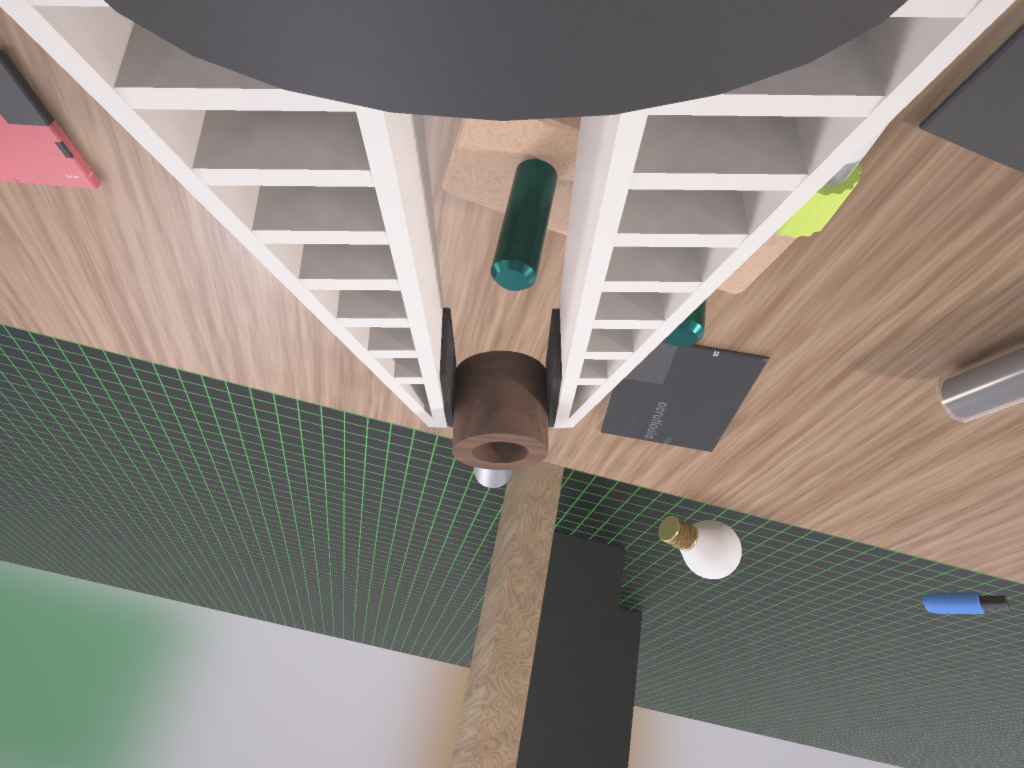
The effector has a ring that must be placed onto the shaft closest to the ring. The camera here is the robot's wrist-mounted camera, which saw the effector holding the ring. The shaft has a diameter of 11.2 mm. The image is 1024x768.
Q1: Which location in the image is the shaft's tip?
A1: (512, 280)

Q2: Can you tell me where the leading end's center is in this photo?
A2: (500, 372)

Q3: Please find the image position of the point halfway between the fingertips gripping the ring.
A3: (500, 395)

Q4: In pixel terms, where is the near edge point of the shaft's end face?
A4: (514, 270)

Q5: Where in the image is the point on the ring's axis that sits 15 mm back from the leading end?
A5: (500, 436)

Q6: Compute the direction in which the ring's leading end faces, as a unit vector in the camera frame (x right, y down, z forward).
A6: [0.00, -0.89, 0.46]

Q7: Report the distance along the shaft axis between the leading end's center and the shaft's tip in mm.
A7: 27.4 mm

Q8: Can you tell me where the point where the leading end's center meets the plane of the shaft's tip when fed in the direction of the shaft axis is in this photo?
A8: (522, 274)

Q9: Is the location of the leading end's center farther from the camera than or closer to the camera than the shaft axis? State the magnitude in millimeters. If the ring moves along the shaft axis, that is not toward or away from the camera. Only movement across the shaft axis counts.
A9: Closer, 3.1 mm

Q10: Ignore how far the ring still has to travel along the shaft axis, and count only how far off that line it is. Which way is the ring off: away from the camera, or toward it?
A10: toward

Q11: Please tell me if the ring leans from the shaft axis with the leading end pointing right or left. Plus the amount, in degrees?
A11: Left, 11 degrees

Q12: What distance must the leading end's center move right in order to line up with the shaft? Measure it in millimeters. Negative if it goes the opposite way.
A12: -2.2

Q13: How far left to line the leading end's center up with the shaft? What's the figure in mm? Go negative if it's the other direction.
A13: 2.2

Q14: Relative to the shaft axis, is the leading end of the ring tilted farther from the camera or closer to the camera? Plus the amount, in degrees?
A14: Closer, 2 degrees
